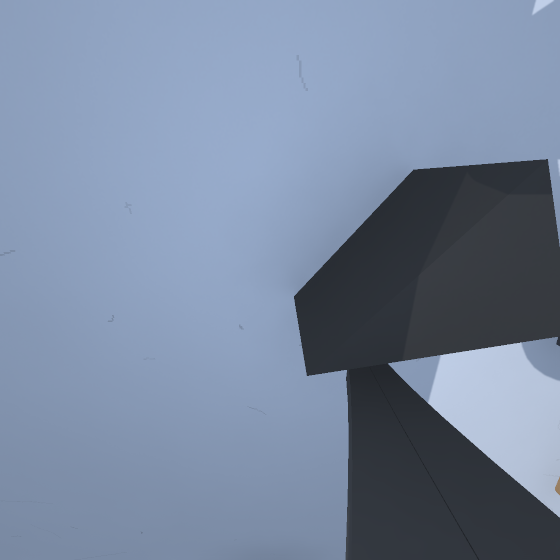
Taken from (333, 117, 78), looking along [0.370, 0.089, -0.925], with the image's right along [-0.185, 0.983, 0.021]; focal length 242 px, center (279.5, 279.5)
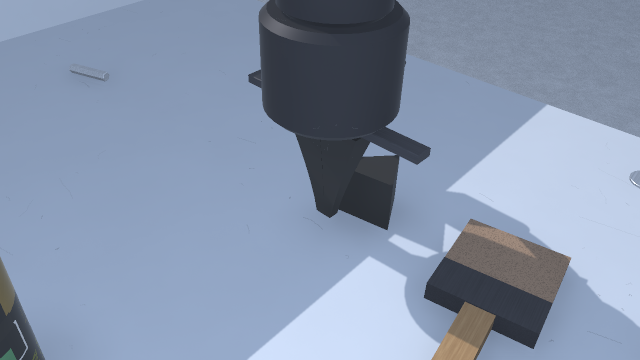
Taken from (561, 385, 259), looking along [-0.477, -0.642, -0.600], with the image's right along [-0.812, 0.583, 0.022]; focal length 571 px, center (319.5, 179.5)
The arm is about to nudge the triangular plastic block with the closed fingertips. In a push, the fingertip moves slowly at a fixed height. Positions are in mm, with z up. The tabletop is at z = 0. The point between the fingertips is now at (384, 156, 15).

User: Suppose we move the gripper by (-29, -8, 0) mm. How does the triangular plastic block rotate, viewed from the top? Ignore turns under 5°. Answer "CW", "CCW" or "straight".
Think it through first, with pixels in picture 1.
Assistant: The push goes from (364, 367) to (369, 285).
In picture 1, it goes mostly up.
The center of mass is at (412, 269). Projected to the push's height, it's at (404, 264).
The push's line passes left of the center of mass.
Pushing up, left of the center of mass, turns it clockwise.
Answer: CW
